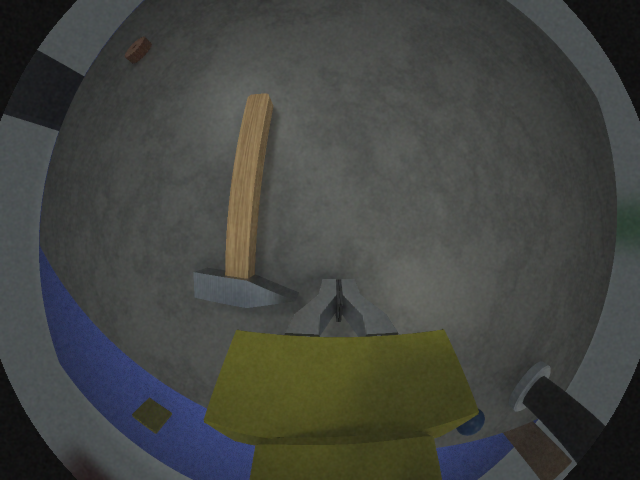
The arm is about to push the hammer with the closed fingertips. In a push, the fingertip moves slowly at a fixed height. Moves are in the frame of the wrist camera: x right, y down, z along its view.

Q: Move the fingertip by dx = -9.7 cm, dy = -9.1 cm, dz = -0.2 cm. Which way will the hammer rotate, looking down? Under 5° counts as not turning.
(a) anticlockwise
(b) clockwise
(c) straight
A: a
